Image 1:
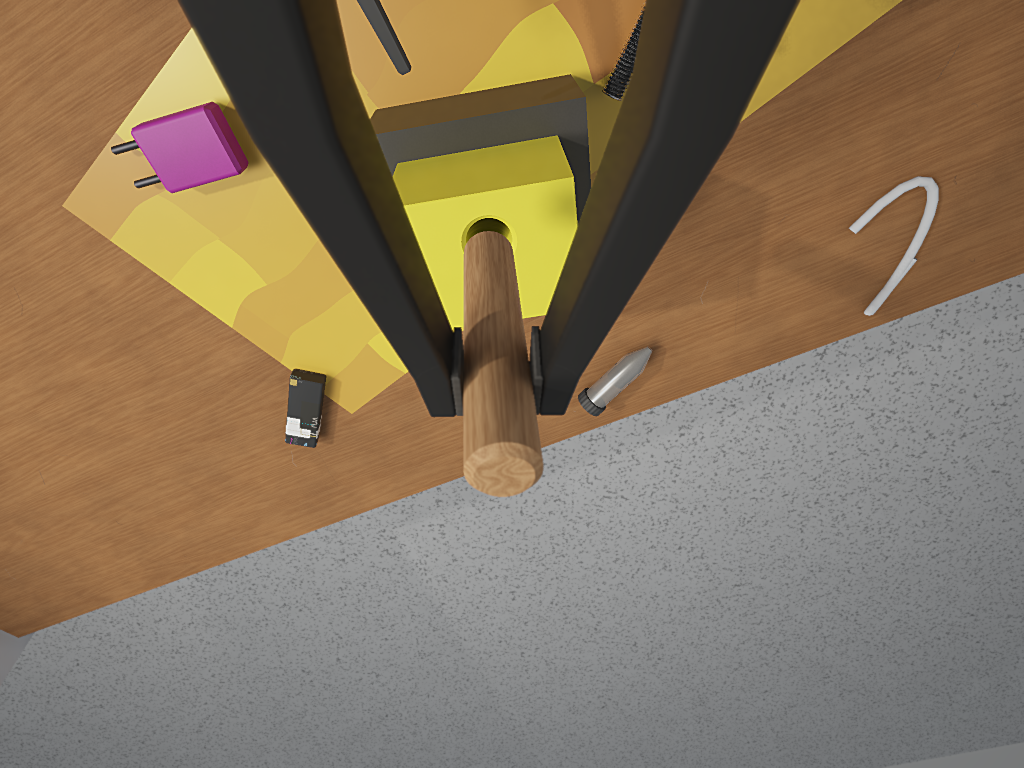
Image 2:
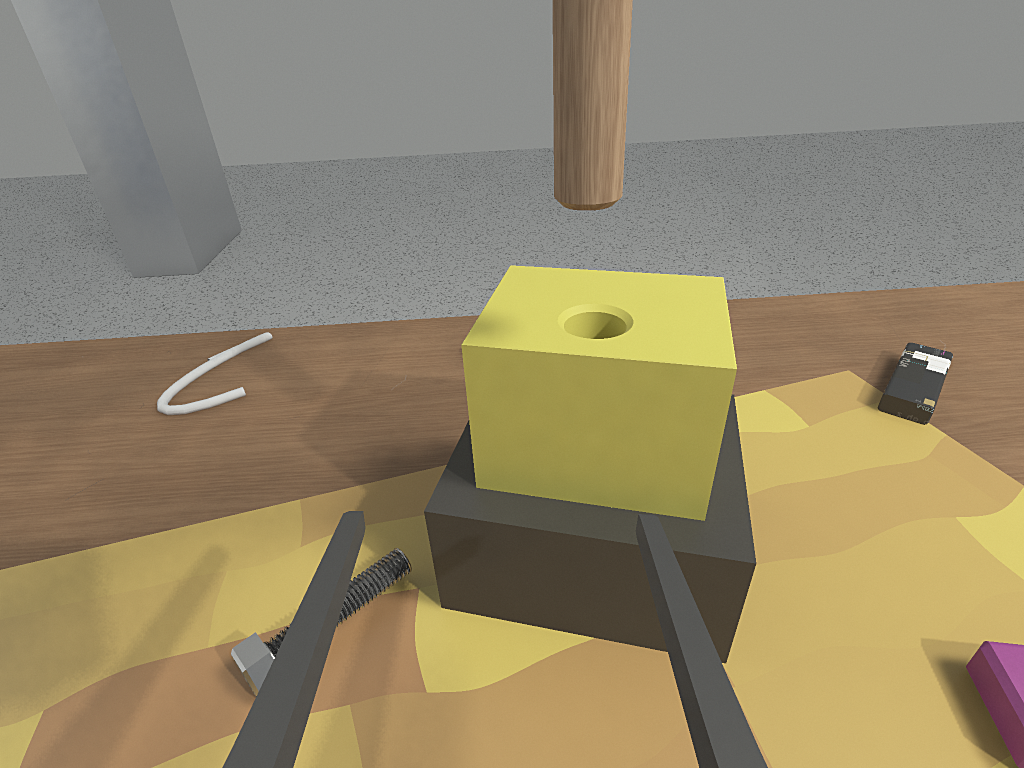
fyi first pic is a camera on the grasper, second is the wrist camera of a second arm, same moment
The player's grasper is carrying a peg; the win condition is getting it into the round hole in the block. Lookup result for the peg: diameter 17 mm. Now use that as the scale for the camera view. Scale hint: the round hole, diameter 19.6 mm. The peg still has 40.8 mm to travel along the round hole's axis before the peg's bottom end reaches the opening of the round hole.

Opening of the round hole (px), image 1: (489, 242)
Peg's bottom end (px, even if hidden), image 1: (488, 251)
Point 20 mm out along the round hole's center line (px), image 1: (489, 264)
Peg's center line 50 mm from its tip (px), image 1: (494, 336)
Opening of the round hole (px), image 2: (595, 320)
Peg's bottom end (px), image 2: (587, 203)
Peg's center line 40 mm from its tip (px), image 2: (592, 16)
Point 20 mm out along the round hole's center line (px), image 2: (598, 259)
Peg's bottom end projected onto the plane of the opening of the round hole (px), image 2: (583, 343)
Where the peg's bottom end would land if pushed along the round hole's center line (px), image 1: (487, 207)
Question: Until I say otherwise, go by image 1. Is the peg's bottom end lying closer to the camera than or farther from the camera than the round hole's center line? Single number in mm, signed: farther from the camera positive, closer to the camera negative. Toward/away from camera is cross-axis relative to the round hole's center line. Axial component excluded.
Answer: -15.0
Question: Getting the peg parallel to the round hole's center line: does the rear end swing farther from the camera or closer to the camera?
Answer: Closer
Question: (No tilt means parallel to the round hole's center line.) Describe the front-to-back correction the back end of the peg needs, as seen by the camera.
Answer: Leaning toward the camera
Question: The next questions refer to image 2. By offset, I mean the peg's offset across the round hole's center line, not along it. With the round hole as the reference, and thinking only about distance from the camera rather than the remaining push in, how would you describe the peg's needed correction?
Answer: Further from the camera
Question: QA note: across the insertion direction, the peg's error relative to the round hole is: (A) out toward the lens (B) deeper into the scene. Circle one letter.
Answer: A
